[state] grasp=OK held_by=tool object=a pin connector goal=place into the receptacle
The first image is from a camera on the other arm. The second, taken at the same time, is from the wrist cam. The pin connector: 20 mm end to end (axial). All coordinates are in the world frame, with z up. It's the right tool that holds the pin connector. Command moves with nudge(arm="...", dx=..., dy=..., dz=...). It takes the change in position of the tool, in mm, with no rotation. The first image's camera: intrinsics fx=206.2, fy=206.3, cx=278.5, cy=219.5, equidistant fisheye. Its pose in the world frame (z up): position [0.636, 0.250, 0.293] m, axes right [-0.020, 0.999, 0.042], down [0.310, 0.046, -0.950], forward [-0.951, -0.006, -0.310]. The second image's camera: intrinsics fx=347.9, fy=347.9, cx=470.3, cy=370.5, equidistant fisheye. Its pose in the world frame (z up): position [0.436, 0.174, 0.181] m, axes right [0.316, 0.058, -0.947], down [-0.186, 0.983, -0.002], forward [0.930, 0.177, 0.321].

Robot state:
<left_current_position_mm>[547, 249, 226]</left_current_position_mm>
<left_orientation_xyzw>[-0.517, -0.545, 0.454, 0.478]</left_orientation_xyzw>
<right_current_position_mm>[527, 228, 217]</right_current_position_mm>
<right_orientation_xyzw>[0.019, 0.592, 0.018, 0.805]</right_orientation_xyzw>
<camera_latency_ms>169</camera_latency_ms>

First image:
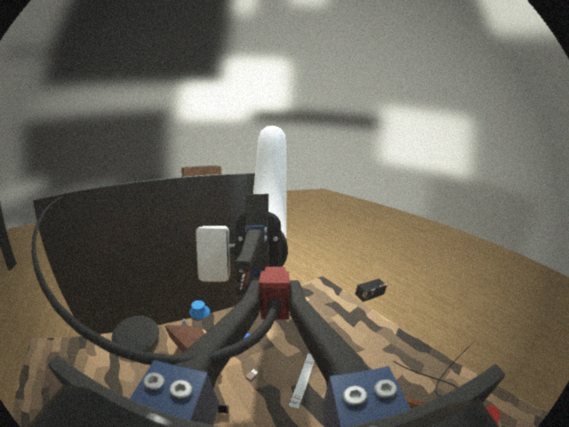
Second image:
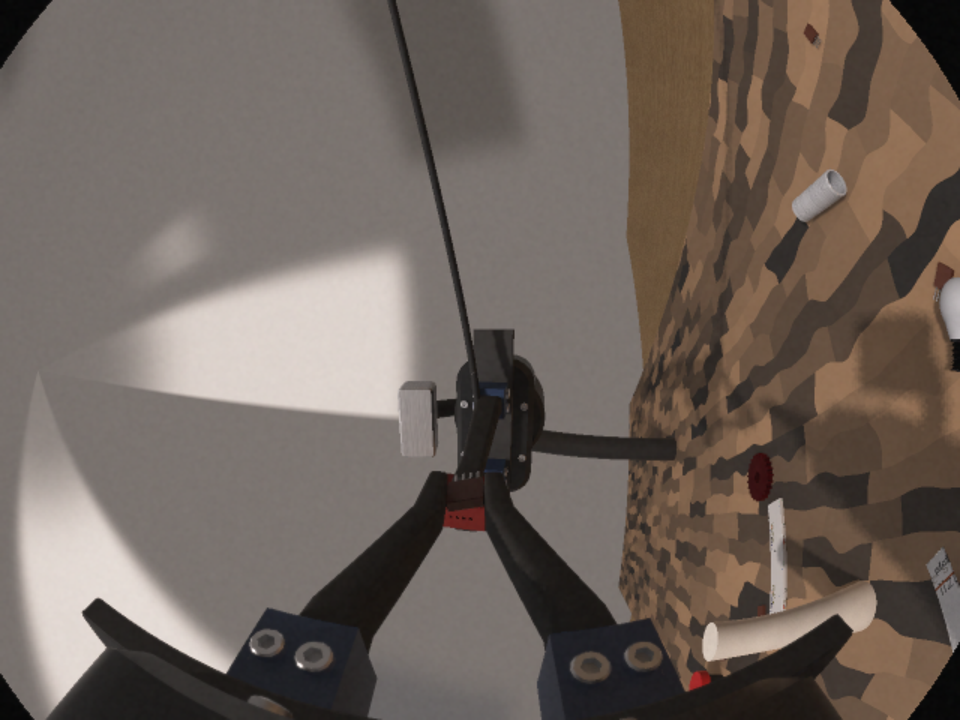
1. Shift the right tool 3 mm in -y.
nudge(arm="right", dx=0, dy=-3, dz=0)

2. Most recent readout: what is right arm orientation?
[0.019, 0.592, 0.018, 0.805]

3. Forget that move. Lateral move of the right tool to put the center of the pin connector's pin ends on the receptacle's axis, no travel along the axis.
nudge(arm="right", dx=-1, dy=20, dz=4)
